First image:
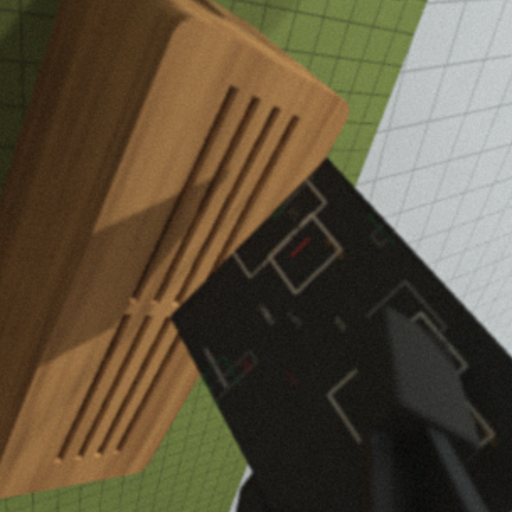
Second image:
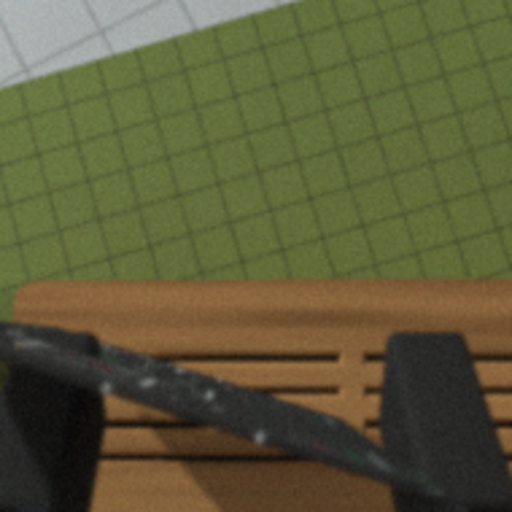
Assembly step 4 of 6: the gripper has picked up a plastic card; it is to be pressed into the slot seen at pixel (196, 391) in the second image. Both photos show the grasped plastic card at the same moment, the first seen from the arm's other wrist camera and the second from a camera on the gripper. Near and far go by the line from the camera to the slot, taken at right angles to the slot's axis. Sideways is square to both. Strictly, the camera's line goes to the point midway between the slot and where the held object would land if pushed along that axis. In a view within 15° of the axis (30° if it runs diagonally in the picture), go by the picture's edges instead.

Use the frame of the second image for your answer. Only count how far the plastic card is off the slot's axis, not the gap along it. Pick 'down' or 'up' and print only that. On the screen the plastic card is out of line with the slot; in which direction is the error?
up
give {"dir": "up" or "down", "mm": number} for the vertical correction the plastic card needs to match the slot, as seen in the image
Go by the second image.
{"dir": "down", "mm": 2.6}
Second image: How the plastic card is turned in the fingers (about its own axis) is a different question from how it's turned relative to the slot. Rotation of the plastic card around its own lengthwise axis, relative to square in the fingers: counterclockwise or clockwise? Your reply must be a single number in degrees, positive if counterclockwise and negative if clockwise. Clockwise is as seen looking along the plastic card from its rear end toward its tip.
-18
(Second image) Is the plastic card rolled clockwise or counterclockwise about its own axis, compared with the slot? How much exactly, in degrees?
clockwise, 18°
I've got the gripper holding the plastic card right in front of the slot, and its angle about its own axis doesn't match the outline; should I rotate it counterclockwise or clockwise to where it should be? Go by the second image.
Rotate it 18° counterclockwise.
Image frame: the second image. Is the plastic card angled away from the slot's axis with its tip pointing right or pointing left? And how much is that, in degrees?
left, 2°
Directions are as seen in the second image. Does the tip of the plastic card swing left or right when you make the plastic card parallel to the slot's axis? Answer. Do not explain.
right
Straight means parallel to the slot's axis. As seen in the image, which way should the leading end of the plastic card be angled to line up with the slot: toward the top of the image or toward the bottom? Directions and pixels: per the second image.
bottom
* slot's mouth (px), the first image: (221, 215)
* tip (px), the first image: (245, 240)
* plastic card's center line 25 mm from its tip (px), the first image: (293, 308)
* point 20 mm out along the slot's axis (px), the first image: (266, 265)
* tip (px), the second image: (198, 374)
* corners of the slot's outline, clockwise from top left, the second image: (60, 388), (334, 388), (334, 395), (60, 395)
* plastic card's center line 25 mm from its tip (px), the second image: (190, 379)
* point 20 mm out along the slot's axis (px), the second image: (186, 384)
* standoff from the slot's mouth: 8.1 mm
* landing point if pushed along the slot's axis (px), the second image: (202, 378)
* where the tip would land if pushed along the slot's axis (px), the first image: (228, 221)
